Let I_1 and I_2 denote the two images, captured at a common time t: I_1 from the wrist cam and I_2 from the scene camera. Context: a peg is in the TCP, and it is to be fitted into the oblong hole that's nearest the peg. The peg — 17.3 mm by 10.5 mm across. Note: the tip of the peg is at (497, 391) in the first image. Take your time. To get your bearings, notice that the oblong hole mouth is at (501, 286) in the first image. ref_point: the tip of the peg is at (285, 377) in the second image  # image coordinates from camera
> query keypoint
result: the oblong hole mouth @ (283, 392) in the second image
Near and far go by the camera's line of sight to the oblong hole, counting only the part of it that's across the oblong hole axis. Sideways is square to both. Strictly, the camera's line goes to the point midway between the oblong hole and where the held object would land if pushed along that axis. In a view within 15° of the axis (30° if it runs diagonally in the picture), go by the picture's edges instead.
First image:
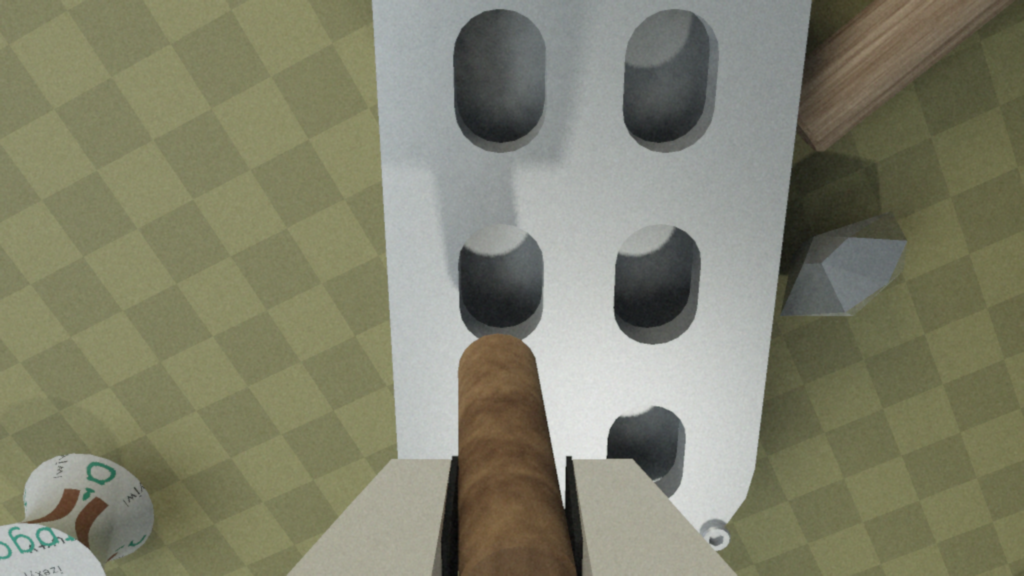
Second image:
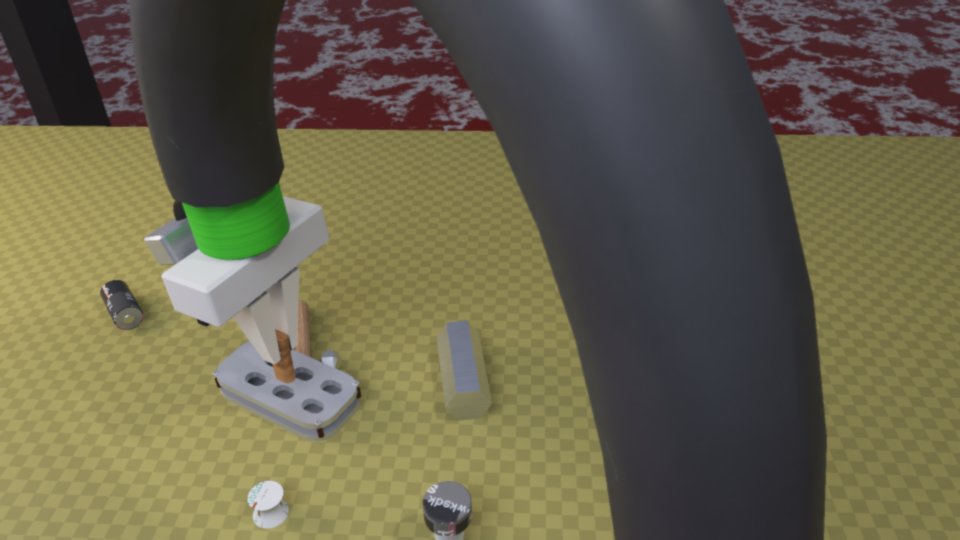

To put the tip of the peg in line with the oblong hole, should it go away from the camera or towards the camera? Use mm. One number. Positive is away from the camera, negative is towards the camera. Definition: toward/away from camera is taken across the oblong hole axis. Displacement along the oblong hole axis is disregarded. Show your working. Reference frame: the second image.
The second image: tip at (285, 377), oblong hole at (283, 392)
The first image: tip at (497, 391), oblong hole at (501, 286)
Let g be the gap along the axis, d the offset away from the second image's camera, and s the offset to the right in the second image
s ≈ 4.1 mm
In the second image it looks 10.5 mm out along the axis: 0.71 g + 0.7 d = 10.5
In the first image it looks 14.0 mm out along the axis: 0.38 g - 0.74 d + 0.55 s = 14.0
Solving: g = 20.2 mm, d = -5.5 mm
Answer: +5.5
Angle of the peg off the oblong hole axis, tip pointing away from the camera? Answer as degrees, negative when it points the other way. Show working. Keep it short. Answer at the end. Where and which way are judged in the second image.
Tip at (285, 377)
30 mm back along its center line: (279, 348)
If it were straight, that would be at (278, 350)
The difference has a component of 1.3 px away from the camera
At about 0.87 px/mm, that's 1.3 / 0.87 = 1.5 mm
Its back end leans asin(1.5 / 30) = 3° that way, so its tip points towards the camera
Answer: -3
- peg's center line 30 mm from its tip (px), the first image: (510, 529)
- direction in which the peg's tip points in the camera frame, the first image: [-0.06, -0.36, 0.93]
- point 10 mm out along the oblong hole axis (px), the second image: (281, 383)
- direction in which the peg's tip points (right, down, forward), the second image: [0.00, 0.83, 0.56]
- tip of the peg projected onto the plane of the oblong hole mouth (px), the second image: (290, 395)
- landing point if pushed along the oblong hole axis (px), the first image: (499, 327)
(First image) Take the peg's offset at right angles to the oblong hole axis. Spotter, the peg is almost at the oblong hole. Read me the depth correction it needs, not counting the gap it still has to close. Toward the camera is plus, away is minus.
+6.9 mm
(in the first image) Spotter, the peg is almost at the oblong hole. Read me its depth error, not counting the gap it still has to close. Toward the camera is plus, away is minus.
-6.9 mm
